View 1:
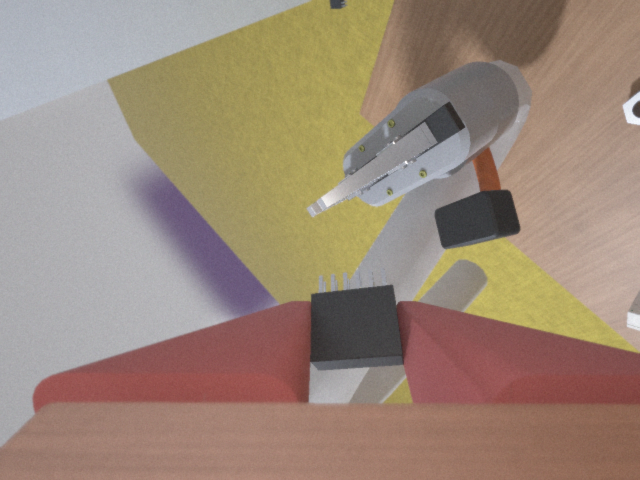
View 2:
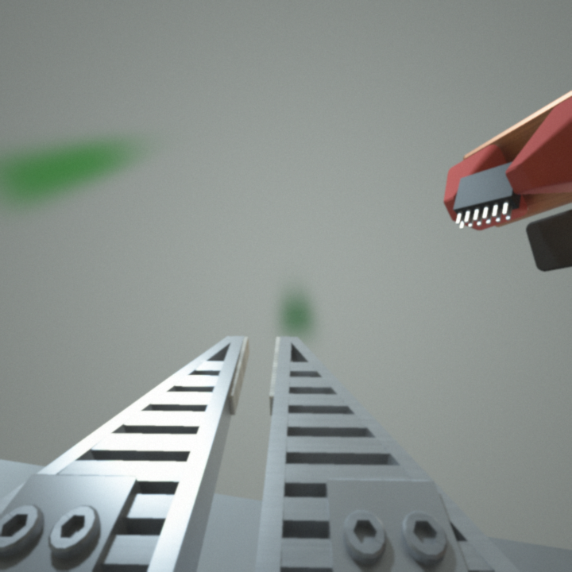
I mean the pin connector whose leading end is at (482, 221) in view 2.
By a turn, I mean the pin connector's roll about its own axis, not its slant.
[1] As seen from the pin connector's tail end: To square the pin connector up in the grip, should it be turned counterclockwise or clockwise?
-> clockwise

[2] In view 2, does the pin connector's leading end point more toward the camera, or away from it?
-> toward
